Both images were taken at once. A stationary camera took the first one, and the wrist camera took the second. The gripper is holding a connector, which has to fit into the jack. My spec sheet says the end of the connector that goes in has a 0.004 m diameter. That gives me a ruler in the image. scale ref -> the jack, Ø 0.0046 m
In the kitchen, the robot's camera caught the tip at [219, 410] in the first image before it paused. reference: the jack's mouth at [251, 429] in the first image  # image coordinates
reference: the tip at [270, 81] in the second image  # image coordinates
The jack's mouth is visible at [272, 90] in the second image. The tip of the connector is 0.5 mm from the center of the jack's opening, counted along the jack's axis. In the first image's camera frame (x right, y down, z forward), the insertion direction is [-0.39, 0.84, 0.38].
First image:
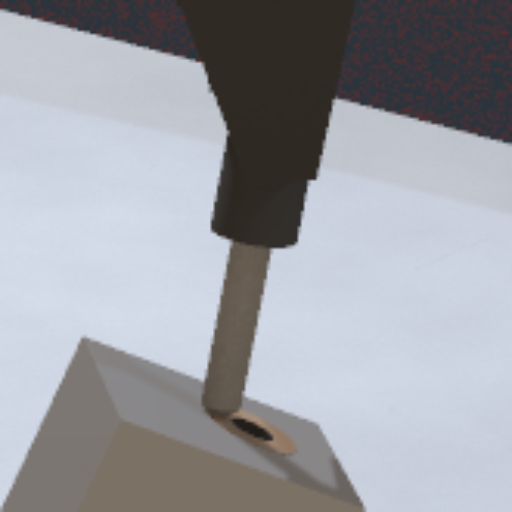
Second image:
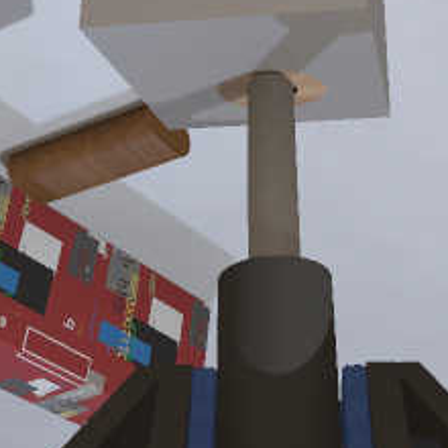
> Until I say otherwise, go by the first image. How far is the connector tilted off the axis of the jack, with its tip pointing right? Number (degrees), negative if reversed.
14.6
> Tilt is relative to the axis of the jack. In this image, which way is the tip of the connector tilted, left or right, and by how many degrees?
Right, 14.6 degrees
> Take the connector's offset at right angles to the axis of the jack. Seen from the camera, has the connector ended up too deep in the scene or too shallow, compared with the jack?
Too shallow
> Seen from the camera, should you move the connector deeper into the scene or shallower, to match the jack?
Deeper
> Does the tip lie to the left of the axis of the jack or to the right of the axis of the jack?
Left
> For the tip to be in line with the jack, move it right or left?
Right
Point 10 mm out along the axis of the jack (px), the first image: [295, 340]
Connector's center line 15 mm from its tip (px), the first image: [247, 264]
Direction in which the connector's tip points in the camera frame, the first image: [-0.15, 0.91, 0.38]
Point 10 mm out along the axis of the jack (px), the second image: [272, 200]
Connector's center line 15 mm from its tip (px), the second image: [274, 242]
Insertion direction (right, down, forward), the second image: [-0.02, -0.90, 0.43]
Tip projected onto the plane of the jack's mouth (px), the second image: [270, 76]
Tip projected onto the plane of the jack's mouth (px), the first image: [217, 415]
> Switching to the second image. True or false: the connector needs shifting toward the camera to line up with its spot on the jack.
False
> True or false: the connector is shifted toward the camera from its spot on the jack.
True
